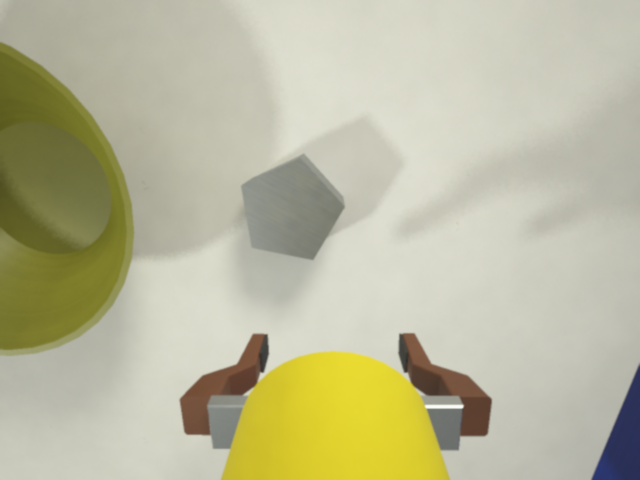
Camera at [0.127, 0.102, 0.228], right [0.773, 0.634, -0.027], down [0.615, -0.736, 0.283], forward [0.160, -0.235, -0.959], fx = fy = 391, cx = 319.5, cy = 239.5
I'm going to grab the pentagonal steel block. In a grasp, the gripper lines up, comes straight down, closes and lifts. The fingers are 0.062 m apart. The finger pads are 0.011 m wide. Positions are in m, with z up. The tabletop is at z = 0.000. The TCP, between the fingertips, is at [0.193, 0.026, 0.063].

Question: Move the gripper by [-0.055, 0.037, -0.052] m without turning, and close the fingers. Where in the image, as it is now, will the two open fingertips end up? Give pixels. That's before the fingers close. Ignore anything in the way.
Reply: [245, 193] and [355, 191]

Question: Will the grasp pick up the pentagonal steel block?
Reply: Yes

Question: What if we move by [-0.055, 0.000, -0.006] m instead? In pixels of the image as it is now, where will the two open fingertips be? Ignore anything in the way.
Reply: [178, 271] and [309, 269]

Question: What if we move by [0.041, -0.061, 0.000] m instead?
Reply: [261, 464] and [377, 465]

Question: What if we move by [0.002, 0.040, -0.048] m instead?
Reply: [325, 253] and [433, 252]

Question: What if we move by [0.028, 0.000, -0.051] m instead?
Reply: [317, 325] and [418, 325]

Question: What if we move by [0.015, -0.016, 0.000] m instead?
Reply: [273, 382] and [398, 382]

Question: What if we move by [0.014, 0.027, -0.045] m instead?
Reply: [328, 284] and [436, 284]

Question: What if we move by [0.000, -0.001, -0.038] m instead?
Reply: [277, 309] and [386, 308]

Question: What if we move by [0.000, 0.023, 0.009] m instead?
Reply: [297, 318] and [438, 318]
